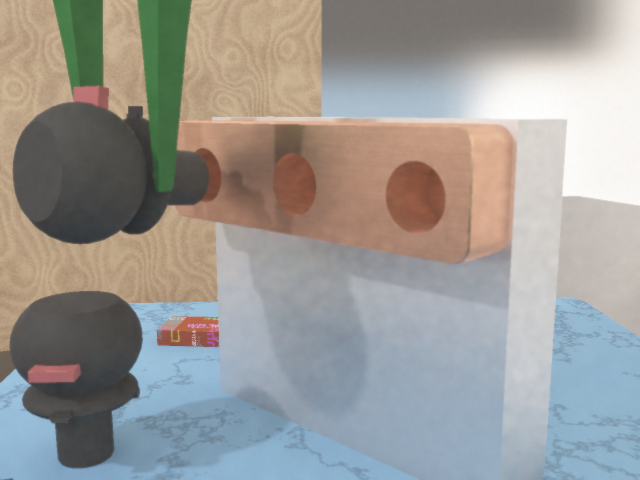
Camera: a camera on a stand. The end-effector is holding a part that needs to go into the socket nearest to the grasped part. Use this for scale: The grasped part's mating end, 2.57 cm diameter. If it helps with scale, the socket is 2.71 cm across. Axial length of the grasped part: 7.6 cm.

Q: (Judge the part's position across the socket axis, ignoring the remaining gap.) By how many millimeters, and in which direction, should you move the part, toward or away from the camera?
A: 7.8 mm away from the camera

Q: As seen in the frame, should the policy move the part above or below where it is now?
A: Above

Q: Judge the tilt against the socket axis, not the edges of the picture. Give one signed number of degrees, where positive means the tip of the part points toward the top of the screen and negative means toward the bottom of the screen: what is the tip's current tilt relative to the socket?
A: -6

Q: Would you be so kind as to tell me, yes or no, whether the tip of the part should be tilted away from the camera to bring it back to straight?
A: No

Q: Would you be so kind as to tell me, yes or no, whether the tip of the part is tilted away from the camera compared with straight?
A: Yes
